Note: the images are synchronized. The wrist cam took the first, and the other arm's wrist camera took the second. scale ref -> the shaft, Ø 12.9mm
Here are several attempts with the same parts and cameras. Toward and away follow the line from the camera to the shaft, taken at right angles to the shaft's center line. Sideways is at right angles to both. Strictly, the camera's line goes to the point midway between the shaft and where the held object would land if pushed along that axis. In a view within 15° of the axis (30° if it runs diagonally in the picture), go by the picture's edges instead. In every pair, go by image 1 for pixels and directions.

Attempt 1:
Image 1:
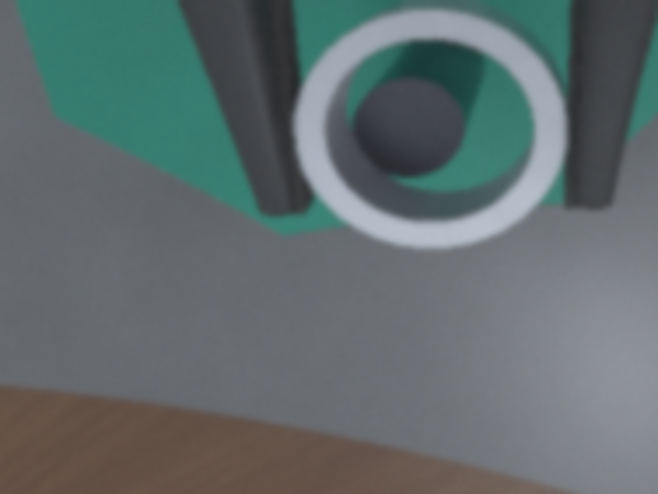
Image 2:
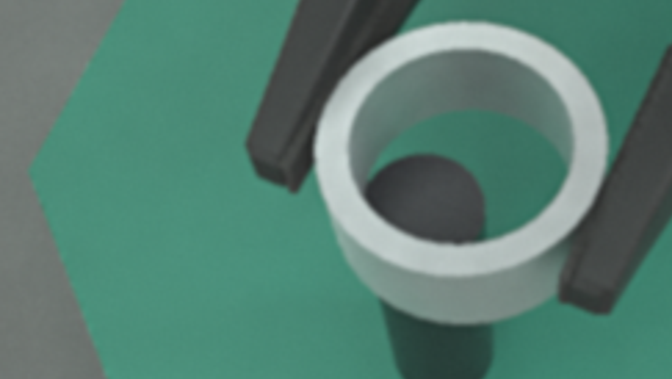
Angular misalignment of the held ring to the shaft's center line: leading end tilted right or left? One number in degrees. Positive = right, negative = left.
+1
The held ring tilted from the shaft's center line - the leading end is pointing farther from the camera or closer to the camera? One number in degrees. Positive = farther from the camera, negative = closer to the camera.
-1
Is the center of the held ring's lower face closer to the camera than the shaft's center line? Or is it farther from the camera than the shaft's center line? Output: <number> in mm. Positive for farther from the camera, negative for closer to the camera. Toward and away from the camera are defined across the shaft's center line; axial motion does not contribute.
-4
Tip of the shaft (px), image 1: [407, 129]
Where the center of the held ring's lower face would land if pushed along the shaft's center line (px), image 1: [442, 107]
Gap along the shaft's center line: 0 mm

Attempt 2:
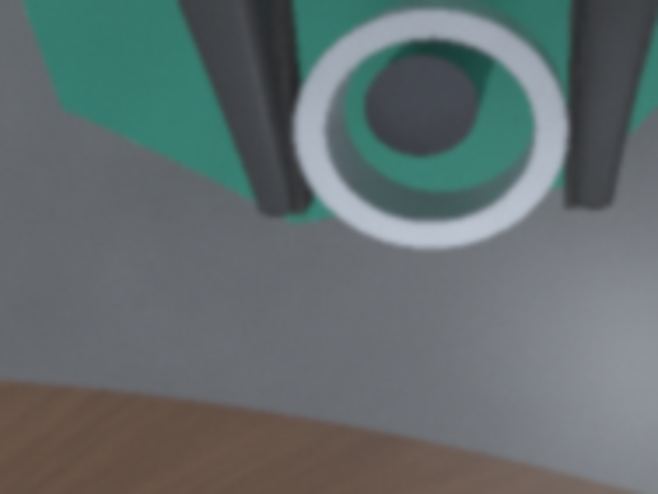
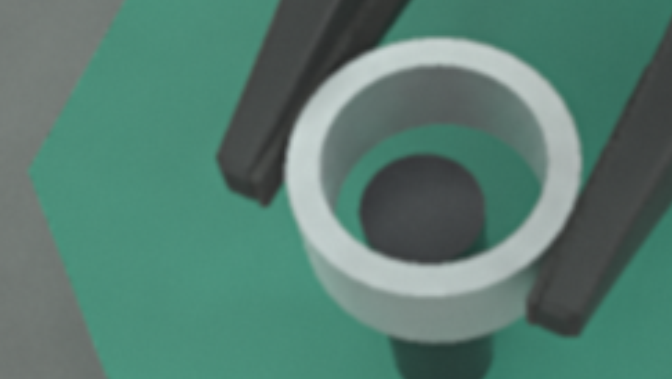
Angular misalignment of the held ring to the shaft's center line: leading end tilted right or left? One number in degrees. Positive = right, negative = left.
0
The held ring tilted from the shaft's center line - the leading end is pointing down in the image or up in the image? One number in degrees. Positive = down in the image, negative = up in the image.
0
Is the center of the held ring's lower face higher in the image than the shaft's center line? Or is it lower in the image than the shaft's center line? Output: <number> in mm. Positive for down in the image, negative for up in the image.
0
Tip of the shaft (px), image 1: [420, 107]
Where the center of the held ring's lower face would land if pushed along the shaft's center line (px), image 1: [440, 107]
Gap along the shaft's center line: 0 mm

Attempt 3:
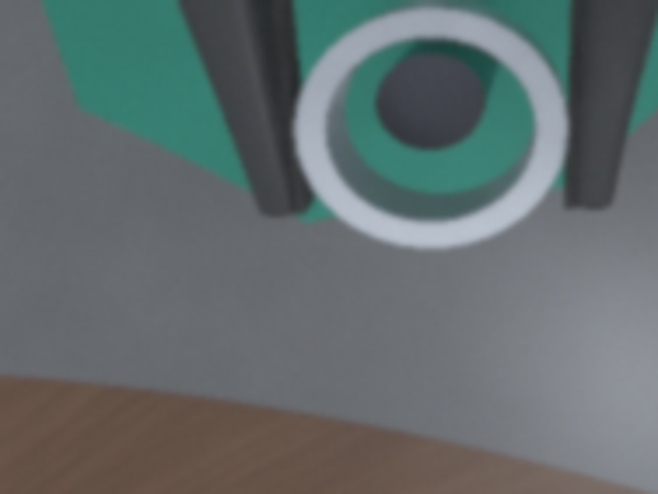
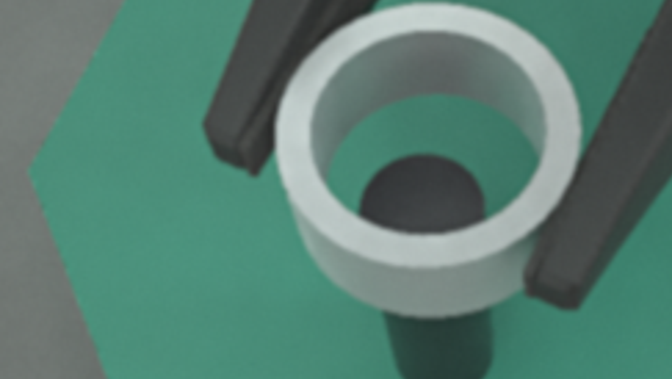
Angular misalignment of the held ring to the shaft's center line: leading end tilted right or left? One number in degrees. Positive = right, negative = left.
0
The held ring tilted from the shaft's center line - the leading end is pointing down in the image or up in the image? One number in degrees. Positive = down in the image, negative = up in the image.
0
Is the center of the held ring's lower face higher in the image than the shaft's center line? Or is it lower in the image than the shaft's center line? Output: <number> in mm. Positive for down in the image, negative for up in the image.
0
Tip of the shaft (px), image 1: [429, 102]
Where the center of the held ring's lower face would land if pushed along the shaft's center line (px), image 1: [444, 100]
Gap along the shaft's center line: 6 mm

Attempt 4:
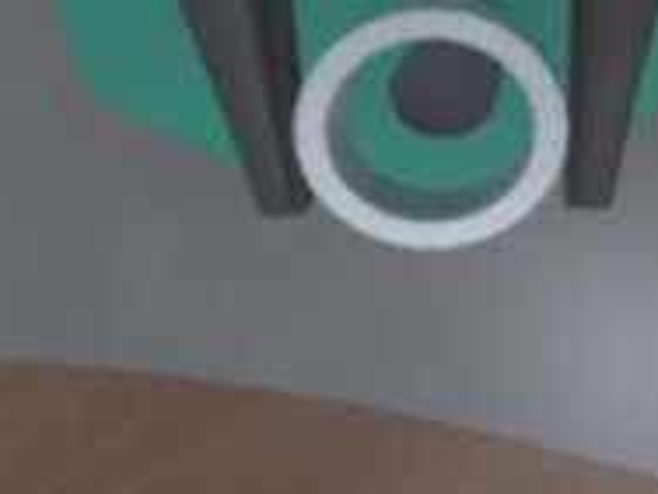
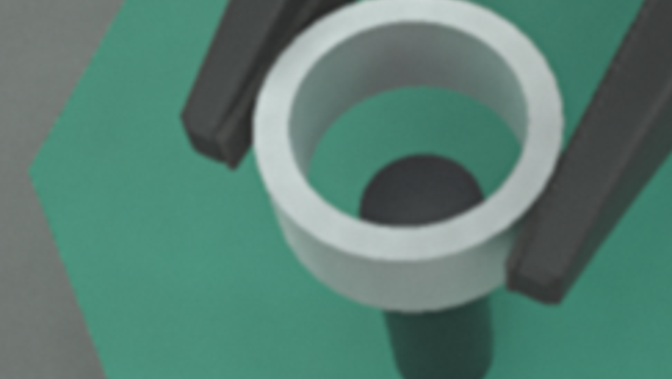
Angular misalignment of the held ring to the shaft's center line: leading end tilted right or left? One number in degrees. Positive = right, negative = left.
0
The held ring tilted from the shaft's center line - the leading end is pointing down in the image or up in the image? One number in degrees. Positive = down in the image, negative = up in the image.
0
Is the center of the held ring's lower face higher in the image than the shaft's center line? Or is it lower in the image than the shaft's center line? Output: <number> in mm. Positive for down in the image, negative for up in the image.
+1
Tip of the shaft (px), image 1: [442, 91]
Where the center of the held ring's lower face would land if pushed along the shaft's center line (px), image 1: [446, 95]
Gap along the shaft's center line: 7 mm

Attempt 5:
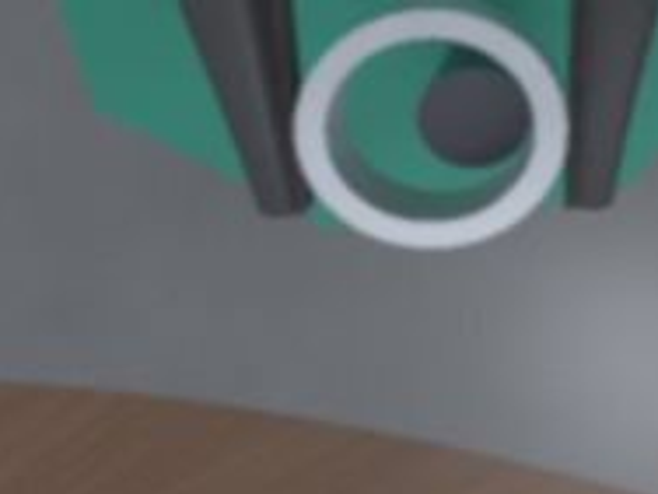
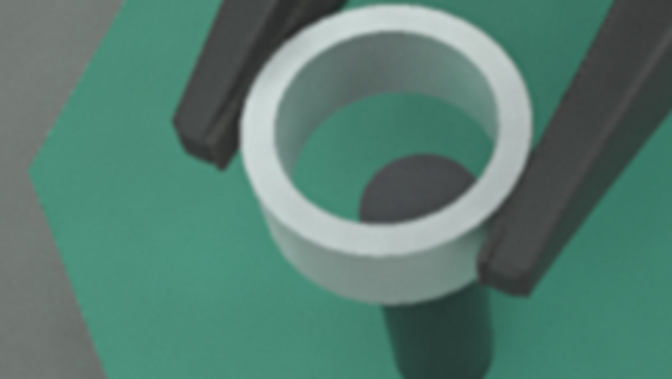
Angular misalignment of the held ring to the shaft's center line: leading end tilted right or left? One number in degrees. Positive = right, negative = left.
0
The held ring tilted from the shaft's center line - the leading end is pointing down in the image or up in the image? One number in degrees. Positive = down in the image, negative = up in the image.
0
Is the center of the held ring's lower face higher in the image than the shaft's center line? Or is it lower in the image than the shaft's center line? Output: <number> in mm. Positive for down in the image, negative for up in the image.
-2
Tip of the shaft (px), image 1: [473, 119]
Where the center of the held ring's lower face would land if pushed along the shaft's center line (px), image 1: [441, 107]
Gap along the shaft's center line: 0 mm

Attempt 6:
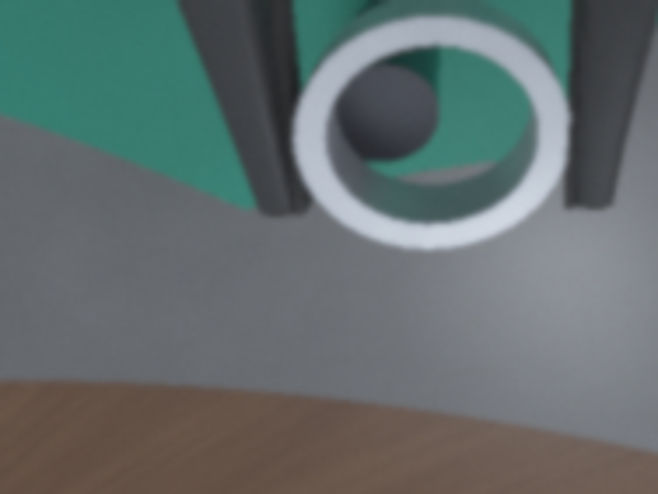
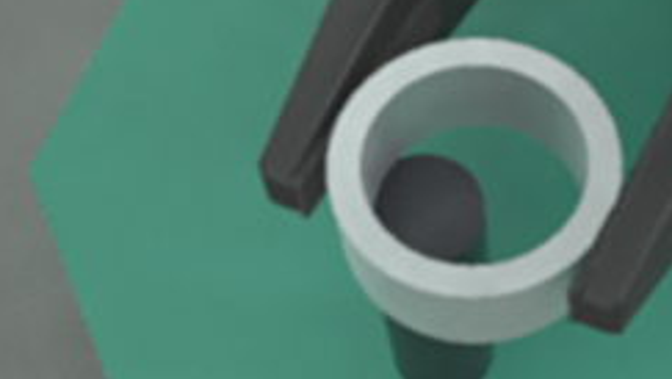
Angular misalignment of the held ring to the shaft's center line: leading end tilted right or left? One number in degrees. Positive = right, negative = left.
0
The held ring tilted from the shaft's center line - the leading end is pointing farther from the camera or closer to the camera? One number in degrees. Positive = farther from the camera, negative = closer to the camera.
0
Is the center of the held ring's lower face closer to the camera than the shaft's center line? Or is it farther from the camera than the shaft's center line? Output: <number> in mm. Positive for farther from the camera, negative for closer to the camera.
-2
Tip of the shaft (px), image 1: [381, 115]
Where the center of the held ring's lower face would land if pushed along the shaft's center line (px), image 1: [433, 101]
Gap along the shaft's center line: 1 mm
